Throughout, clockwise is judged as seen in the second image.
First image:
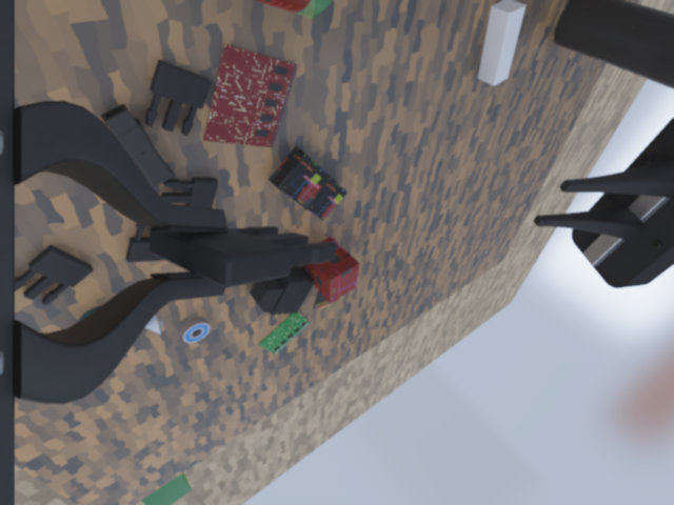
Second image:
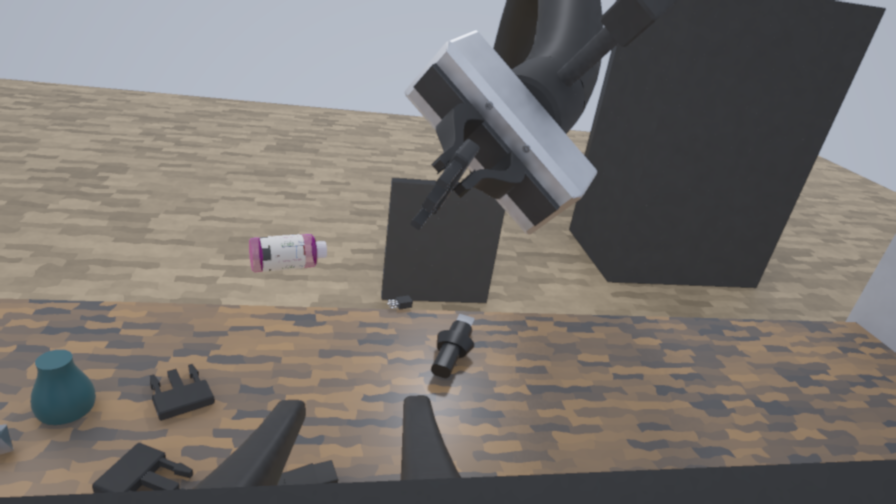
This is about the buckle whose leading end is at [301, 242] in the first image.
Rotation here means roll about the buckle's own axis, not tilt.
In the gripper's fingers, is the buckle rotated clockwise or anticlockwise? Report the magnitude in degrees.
13° anticlockwise
